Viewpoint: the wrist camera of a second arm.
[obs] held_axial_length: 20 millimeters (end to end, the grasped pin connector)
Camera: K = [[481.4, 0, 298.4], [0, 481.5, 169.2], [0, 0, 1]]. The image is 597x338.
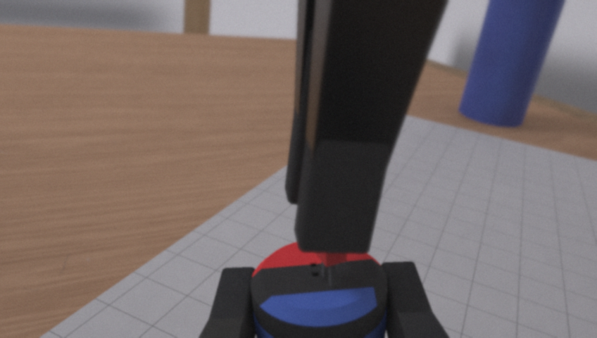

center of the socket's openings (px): [314, 269]
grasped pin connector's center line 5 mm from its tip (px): [328, 260]
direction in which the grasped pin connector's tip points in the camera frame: [0.05, 0.92, 0.38]
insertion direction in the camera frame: [0.05, 0.91, 0.41]
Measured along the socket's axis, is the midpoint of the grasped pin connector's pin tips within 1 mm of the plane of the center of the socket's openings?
yes
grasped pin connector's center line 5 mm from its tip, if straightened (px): [328, 260]
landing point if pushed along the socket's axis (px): [328, 282]
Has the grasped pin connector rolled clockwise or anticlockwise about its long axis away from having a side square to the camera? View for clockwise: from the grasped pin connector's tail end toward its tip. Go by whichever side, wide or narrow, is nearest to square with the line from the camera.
anticlockwise
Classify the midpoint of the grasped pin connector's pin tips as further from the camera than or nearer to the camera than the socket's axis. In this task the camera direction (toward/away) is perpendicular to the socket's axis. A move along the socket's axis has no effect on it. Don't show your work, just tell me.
nearer
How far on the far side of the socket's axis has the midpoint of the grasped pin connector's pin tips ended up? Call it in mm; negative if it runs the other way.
-5.0
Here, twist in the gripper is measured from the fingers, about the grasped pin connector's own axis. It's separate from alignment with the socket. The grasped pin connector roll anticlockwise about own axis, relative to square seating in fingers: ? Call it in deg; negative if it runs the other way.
15.0
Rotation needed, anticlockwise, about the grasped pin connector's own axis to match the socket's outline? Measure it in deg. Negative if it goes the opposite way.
-17.7
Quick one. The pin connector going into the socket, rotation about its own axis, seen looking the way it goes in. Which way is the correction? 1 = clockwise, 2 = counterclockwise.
1
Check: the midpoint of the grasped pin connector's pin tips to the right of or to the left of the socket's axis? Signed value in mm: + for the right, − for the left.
2.9
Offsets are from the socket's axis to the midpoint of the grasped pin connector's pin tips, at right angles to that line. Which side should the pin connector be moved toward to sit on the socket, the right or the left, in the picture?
left
